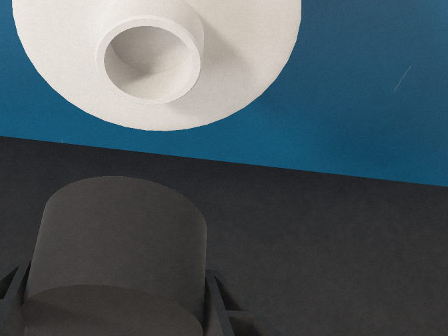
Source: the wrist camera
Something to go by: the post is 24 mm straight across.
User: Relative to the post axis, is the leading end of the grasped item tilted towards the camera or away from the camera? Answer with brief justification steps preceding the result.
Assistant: If it were straight, the grasped item would be seen about 54° from end-on
It's seen about 57° from end-on
Its tail end leans 57 - 54 = 3° away from the camera, so its leading end points towards the camera
=> Towards
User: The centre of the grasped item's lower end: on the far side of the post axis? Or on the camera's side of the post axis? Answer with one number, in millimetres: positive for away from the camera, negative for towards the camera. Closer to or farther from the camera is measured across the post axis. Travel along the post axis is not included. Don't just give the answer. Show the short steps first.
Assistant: Leading end at (124, 226), post at (148, 64)
Gap along the axis ≈ 39.9 mm
Pushed straight on, it lands at (144, 87)
Its miss has a component of 22.4 px away from the camera
Scale that way ≈ 3.56 px/mm
Offset = 22.4 / 3.56 = 6.3 mm
=> 6.3
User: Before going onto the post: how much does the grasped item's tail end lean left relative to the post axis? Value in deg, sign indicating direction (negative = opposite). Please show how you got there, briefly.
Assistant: Leading end at (124, 226)
20 mm back along its center line: (111, 325)
If it were straight, that would be at (111, 322)
The difference has a component of 0.8 px right
At about 6.01 px/mm, that's 0.8 / 6.01 = 0.1 mm
Its tail end leans asin(0.1 / 20) = 0° that way
=> 0
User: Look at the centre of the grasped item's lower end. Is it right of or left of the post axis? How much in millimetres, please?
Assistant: Left, 0.1 mm
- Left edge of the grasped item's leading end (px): (44, 215)
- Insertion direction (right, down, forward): [0.10, -0.79, 0.60]
